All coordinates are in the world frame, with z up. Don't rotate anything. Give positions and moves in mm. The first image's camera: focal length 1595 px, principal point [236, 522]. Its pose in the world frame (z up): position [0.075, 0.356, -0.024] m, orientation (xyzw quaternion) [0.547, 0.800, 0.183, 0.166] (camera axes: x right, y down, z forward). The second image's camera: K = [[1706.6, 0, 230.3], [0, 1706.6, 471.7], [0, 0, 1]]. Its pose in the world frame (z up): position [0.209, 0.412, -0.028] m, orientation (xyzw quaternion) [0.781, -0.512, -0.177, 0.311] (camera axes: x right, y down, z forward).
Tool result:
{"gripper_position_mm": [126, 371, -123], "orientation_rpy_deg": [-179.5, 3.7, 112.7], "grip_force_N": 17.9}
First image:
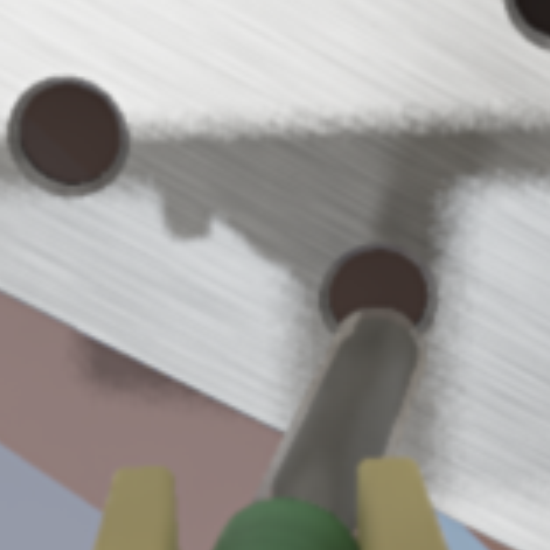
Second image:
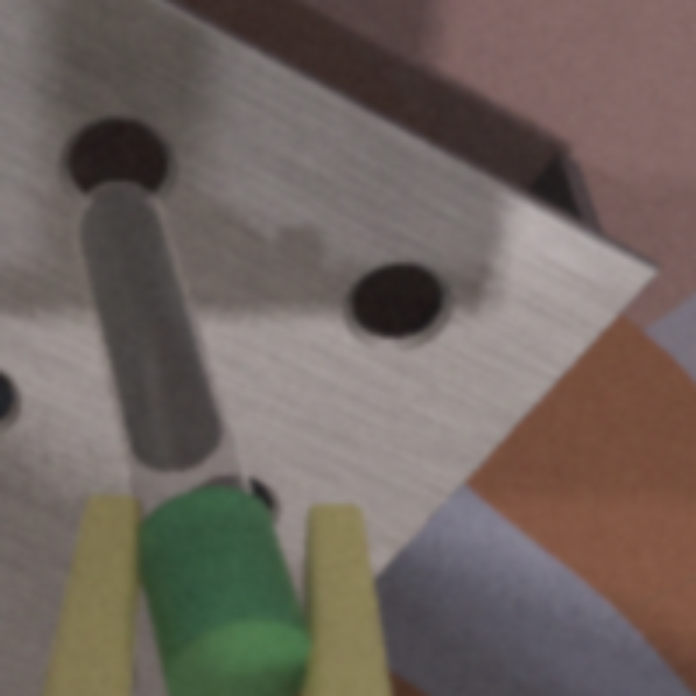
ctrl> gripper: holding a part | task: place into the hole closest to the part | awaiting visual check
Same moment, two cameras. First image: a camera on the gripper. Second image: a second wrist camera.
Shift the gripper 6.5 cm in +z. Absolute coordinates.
[126, 371, -58]
